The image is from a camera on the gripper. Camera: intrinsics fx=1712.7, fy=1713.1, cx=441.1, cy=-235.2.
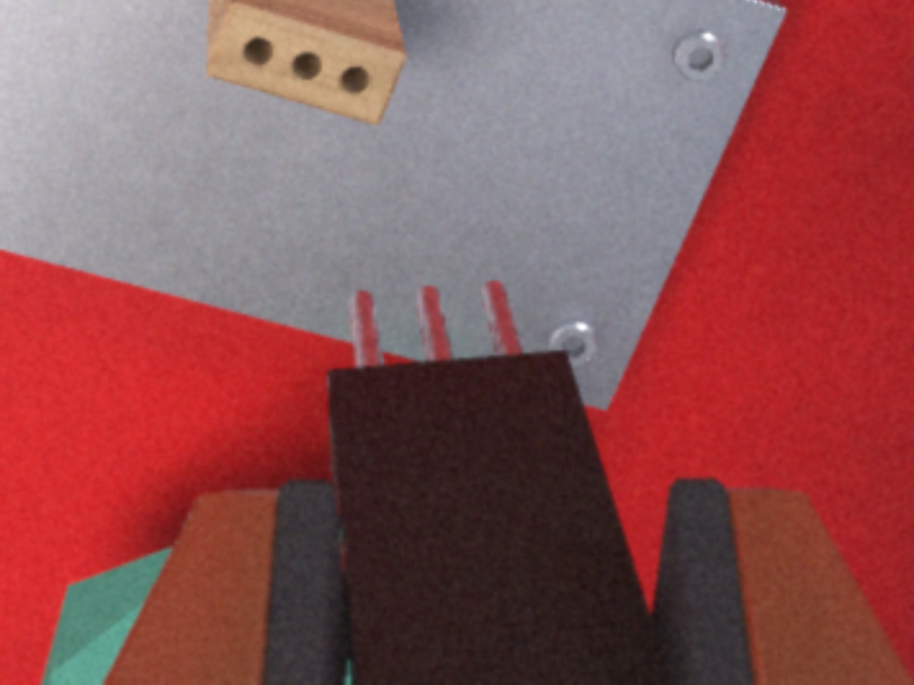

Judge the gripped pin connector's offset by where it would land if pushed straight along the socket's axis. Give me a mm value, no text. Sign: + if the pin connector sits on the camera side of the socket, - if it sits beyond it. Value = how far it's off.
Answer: -1.0
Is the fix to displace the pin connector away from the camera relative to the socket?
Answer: No
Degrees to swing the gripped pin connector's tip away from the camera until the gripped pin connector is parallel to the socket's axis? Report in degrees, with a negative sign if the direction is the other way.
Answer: 0.7
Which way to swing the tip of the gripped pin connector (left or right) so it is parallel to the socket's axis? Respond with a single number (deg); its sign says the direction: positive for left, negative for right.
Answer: -0.1
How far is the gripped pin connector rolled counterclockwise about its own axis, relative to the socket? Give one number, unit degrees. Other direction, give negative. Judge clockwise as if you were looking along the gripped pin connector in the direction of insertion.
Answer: 21.7
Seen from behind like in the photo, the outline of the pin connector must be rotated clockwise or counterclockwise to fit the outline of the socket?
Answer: clockwise
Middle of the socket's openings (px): [307, 67]
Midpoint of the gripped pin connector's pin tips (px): [427, 296]
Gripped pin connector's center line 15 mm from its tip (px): [465, 488]
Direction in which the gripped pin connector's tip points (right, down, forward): [-0.12, -0.27, 0.95]
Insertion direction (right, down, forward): [-0.12, -0.26, 0.96]
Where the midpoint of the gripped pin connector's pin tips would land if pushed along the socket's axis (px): [382, 68]
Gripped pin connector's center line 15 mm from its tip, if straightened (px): [464, 484]
